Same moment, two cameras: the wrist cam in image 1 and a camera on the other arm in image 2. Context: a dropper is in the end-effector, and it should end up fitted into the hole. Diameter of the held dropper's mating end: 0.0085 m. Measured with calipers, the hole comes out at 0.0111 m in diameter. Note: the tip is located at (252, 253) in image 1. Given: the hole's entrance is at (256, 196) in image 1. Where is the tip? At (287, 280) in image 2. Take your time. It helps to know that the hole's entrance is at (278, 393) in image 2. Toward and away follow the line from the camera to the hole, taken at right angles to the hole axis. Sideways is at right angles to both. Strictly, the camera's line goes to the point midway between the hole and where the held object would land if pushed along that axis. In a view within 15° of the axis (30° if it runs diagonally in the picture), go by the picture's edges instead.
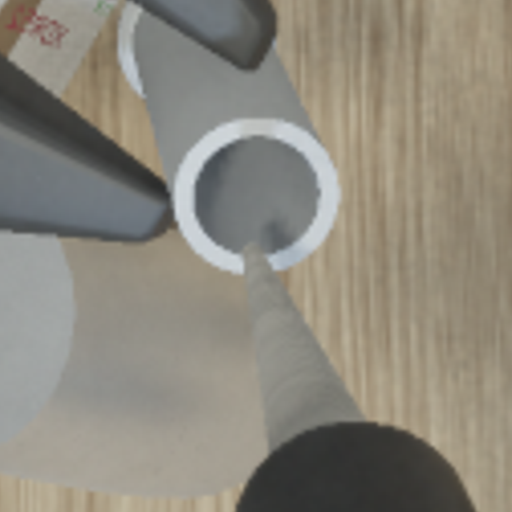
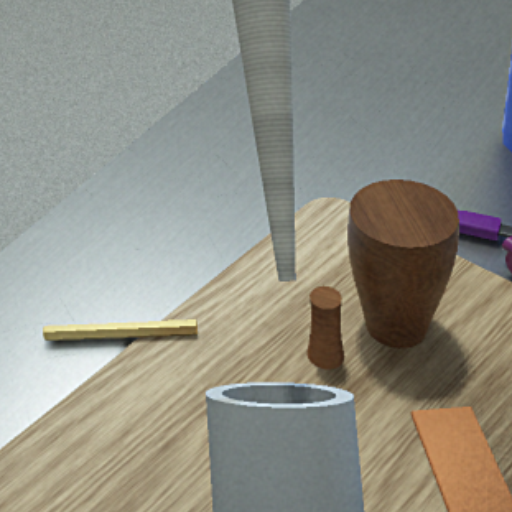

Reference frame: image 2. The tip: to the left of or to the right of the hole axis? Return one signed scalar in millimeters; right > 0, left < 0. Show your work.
Tip at (287, 280), hole at (278, 393)
Gap along the axis ≈ 11.1 mm
Pushed straight in, it lands at (296, 395)
Its miss has a component of 18.3 px right
Scale that way ≈ 10.48 px/mm
Offset = 18.3 / 10.48 = 1.7 mm
Answer: 1.7

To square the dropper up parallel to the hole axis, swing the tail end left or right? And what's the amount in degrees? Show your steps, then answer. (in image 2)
Tip at (287, 280)
20 mm back along its center line: (269, 85)
If it were straight, that would be at (271, 85)
The difference has a component of 2.6 px left
At about 9.87 px/mm, that's 2.6 / 9.87 = 0.3 mm
Its tail end leans asin(0.3 / 20) = 1° that way, so its tip points right
Answer: right, 1°

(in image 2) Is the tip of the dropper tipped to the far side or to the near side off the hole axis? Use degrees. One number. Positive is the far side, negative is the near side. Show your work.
If it were straight, the dropper would be seen about 87° from end-on
It's seen about 86° from end-on
Its tail end leans 87 - 86 = 1° to the near side, so its tip points to the far side
Answer: 1

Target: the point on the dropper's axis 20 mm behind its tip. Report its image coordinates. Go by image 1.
(287, 352)

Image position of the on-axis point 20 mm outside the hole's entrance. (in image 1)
(290, 288)

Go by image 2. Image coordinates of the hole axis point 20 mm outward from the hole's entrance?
(262, 192)

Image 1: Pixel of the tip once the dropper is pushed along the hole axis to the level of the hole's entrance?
(235, 204)

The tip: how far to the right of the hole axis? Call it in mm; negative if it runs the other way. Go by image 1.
-1.9

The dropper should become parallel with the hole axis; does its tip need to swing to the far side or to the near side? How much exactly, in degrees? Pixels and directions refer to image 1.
near side, 1°
